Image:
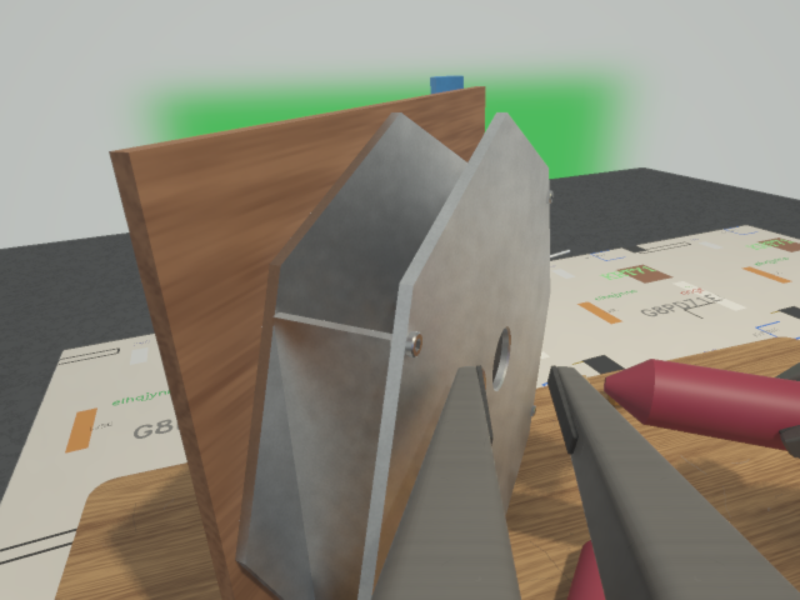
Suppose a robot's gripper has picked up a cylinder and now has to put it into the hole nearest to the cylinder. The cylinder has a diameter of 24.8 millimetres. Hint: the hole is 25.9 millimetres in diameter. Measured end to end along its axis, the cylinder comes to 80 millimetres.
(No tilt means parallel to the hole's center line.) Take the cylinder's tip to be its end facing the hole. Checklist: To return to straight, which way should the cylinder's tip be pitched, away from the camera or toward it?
The tip should be pitched 9° away from the camera.
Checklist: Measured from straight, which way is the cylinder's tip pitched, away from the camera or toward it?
The tip is pitched 9° toward the camera.
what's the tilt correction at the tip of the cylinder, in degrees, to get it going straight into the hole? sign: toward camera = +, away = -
-9°
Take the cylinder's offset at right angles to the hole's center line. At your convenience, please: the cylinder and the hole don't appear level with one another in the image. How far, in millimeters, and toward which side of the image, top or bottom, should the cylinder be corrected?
Toward the top, 2 mm
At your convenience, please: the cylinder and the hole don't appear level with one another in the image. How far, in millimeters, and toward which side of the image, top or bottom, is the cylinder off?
Toward the bottom, 2 mm
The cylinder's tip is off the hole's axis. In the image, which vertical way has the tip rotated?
Down
